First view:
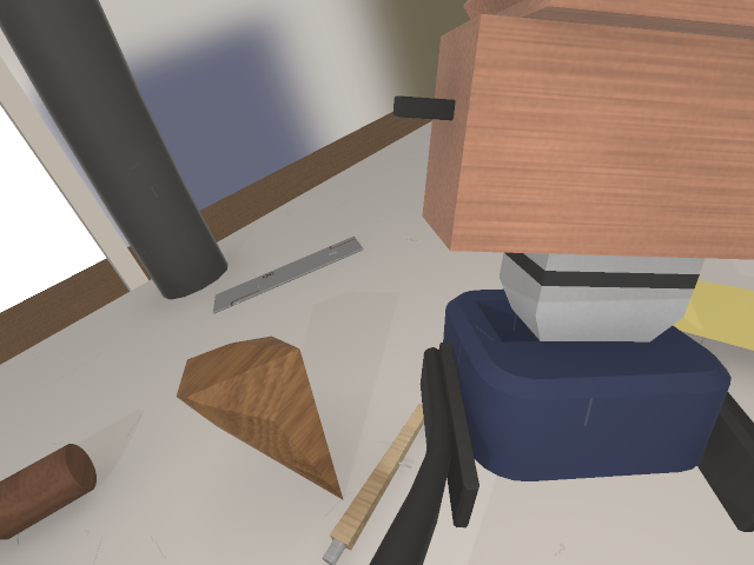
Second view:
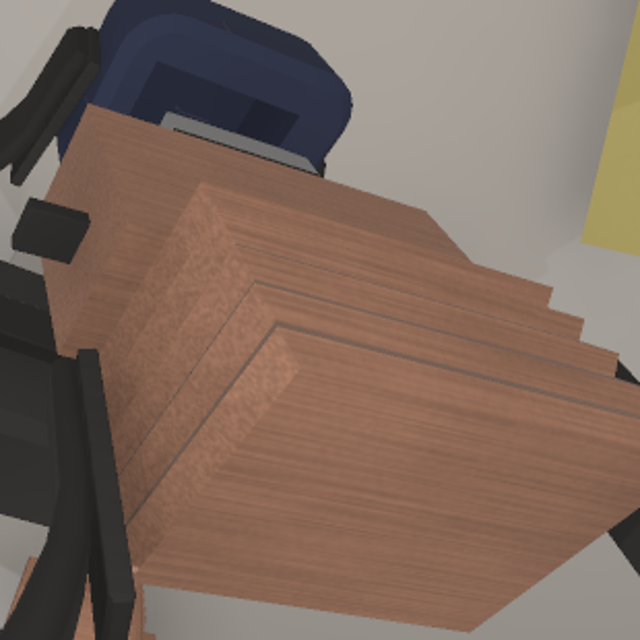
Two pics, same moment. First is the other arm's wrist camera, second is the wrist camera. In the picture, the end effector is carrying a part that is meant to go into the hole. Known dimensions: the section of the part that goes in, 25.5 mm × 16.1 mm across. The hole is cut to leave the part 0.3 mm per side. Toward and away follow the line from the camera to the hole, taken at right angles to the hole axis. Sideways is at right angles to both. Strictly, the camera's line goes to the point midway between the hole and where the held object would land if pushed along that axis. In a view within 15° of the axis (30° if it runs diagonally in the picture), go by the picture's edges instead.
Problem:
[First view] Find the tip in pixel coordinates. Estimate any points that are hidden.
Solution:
(577, 324)

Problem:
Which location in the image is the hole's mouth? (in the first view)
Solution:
(553, 317)

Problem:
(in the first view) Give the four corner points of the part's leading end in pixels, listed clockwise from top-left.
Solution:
(511, 308), (607, 309), (650, 341), (540, 341)

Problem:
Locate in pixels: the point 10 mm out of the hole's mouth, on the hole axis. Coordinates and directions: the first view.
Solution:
(562, 268)

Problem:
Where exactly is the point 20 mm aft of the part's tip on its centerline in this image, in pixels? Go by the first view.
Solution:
(605, 216)

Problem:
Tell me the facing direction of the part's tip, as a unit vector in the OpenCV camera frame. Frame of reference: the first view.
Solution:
[-0.06, 0.92, 0.38]

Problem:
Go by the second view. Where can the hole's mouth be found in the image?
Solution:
(203, 133)

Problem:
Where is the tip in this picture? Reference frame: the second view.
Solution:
(203, 161)

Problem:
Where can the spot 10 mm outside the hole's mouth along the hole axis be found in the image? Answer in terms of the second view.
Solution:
(217, 163)

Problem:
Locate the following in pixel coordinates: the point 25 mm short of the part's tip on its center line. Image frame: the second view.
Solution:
(251, 248)

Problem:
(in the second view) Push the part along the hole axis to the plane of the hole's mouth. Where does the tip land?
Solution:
(202, 159)

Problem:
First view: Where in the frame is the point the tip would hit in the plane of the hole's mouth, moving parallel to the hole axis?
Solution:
(576, 327)

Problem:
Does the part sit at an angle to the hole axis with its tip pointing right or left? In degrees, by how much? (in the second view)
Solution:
2.6 deg left

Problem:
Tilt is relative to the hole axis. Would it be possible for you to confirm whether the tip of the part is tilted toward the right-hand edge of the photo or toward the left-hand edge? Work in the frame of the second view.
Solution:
It is tilted toward the left-hand edge.

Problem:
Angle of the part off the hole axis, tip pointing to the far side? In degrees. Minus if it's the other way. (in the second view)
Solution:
-2.0

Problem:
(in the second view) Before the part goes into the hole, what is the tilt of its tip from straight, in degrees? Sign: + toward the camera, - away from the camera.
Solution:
+2.0°

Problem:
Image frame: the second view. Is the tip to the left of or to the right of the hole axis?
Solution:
left

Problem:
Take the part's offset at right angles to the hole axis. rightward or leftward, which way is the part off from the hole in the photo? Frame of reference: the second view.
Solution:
leftward

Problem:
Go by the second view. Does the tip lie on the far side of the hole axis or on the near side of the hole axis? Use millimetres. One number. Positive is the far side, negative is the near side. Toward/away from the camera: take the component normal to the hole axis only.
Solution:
+4.4

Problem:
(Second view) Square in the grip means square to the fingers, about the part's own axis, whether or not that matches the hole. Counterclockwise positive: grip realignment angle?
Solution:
+20.1°

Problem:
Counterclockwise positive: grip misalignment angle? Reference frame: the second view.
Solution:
-20.1°

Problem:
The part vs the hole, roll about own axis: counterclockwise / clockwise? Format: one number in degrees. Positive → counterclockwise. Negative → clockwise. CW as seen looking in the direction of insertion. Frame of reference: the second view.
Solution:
+1.0

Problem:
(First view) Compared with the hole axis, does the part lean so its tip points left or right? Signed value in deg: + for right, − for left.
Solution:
-2.4

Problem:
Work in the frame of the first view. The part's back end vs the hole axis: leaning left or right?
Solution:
right
